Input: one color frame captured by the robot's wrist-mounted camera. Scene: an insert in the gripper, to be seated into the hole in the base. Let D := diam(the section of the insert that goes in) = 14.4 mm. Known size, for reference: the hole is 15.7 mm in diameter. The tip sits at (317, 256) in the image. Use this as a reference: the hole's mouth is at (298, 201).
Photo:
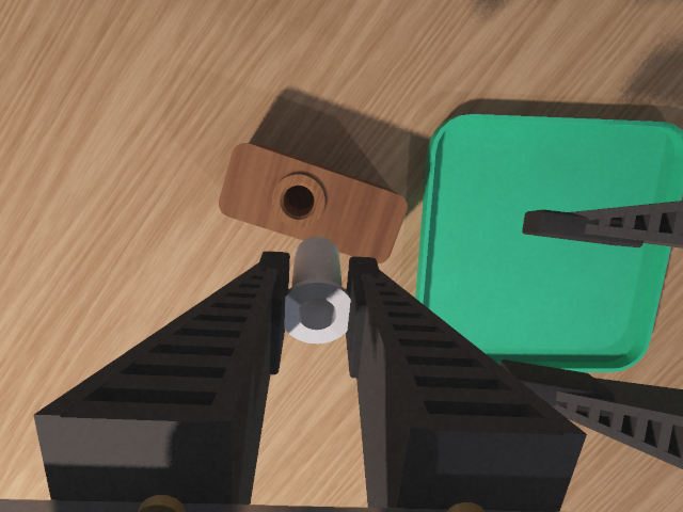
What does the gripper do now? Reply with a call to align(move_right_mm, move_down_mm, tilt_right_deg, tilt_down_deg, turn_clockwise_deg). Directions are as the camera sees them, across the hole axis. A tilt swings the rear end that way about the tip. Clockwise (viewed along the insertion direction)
align(-9.4, -7.2, 0, -14, 0)
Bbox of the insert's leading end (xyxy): [294, 236, 339, 275]
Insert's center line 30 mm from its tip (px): (317, 311)
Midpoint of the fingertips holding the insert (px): (317, 286)
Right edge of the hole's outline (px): (314, 201)
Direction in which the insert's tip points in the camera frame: [-0.05, -0.48, 0.88]
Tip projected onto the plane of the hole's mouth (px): (317, 215)
